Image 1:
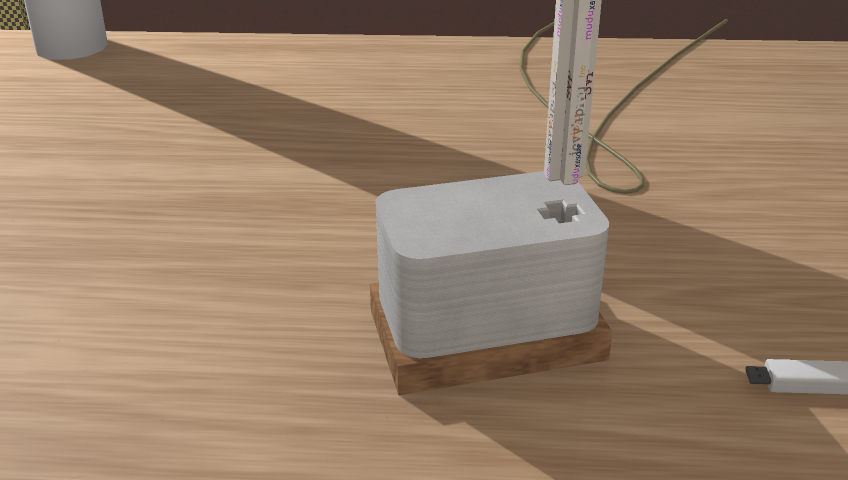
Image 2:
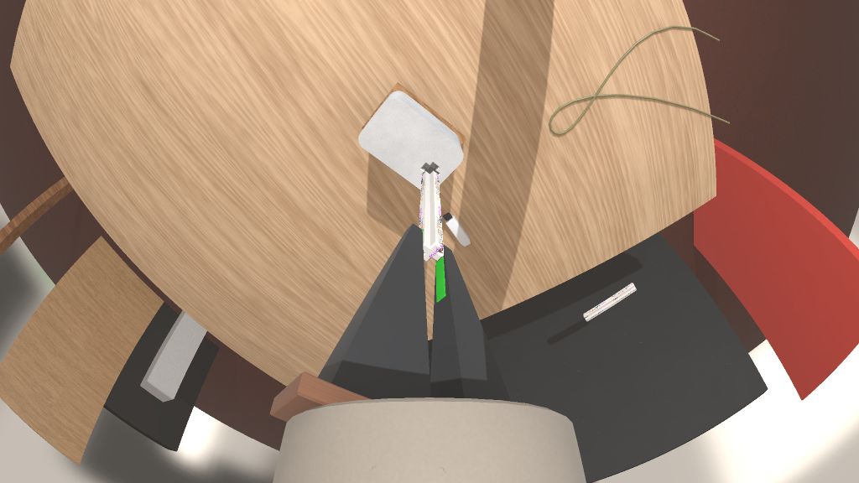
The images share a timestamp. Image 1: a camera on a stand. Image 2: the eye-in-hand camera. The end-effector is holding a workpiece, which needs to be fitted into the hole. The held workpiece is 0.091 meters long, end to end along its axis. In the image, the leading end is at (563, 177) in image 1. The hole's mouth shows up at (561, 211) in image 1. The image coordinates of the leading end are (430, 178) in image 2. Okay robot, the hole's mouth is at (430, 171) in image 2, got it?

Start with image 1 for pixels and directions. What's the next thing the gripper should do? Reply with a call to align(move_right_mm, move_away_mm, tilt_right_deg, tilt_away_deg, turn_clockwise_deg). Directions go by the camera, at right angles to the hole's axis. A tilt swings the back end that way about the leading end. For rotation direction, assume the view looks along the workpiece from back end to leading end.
align(0.0, 0.0, 0, 0, 0)
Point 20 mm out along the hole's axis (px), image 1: (565, 160)
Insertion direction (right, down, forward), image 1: [0.01, 0.85, 0.53]
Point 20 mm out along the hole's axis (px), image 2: (430, 181)
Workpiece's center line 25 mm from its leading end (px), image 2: (430, 193)
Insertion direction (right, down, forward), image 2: [0.00, -0.58, 0.81]
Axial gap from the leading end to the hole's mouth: 13.4 mm
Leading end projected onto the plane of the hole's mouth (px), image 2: (430, 171)
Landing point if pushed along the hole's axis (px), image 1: (561, 211)
